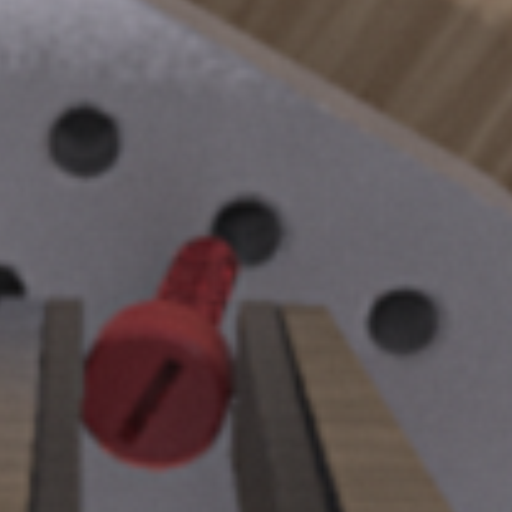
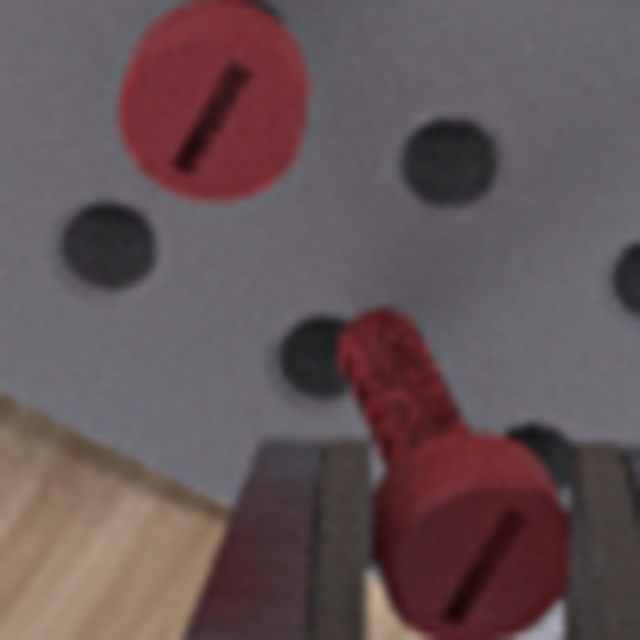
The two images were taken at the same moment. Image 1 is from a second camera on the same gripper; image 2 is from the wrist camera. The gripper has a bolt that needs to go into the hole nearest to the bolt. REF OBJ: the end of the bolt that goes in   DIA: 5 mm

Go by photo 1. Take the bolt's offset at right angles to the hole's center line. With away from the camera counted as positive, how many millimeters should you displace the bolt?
-1.0 mm
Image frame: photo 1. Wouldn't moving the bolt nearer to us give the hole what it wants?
Yes
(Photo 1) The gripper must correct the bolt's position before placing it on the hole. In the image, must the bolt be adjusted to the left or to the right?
To the right
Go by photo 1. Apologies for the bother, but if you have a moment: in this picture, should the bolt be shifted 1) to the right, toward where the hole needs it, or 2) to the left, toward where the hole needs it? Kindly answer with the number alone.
1
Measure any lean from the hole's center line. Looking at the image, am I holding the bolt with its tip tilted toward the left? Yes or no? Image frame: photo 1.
No
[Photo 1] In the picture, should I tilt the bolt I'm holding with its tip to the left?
Yes
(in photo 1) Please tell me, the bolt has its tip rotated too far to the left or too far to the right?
Too far to the right.
